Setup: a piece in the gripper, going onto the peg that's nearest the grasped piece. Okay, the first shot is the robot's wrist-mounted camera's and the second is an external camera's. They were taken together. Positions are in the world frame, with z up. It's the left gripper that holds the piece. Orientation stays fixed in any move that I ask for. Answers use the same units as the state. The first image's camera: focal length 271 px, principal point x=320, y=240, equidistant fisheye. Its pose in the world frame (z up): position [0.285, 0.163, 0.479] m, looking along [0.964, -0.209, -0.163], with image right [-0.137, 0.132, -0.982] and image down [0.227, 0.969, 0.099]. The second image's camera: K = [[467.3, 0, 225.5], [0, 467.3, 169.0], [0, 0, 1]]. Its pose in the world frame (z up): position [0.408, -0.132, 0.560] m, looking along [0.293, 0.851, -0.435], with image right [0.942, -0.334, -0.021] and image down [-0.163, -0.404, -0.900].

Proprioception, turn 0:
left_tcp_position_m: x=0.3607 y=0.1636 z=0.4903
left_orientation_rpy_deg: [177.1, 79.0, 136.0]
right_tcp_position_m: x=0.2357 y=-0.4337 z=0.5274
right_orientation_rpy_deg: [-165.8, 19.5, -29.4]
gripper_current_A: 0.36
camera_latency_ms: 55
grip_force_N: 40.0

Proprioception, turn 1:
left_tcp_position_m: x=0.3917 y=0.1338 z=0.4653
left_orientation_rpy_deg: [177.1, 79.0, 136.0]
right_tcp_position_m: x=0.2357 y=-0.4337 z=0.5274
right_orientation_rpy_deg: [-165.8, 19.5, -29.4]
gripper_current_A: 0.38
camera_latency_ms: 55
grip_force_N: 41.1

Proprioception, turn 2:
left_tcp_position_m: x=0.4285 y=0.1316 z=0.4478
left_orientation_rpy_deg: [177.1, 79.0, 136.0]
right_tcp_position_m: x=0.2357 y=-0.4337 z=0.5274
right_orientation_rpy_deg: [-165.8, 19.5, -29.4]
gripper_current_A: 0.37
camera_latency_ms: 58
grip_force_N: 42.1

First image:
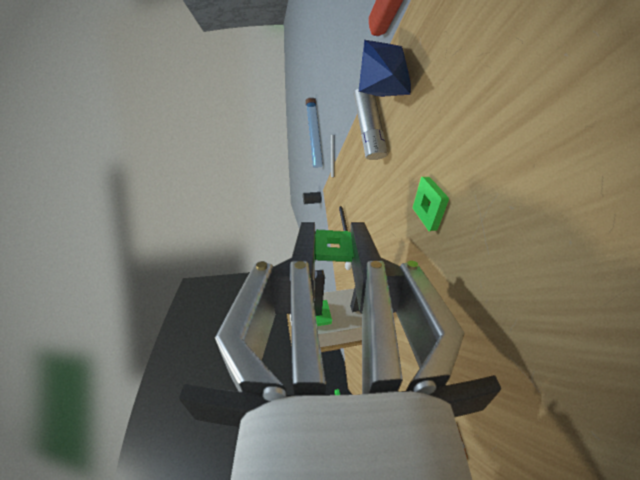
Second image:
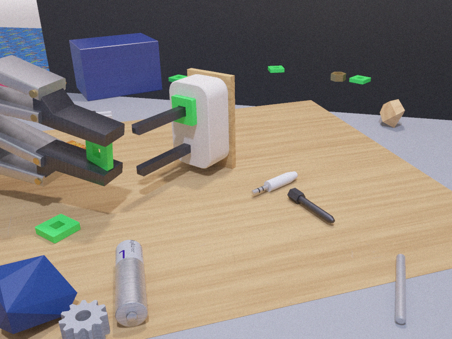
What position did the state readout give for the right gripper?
x=0.2357 y=-0.4337 z=0.5274
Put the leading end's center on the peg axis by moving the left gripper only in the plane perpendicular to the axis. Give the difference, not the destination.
x=0.0021 y=-0.0031 z=0.0056
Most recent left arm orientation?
[177.1, 79.0, 136.0]
